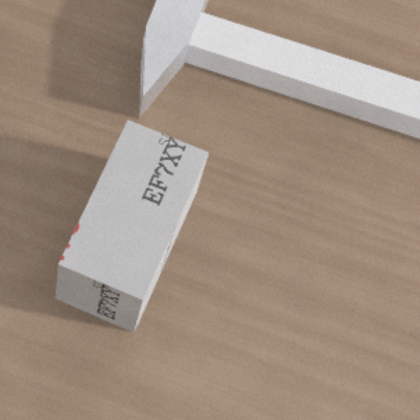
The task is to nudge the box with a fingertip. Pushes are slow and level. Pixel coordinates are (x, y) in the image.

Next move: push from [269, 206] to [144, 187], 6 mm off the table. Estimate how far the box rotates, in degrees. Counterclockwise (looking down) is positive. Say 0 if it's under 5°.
38

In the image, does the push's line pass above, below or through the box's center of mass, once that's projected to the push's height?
Above it

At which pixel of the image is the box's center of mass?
[130, 226]

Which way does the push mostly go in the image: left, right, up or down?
left
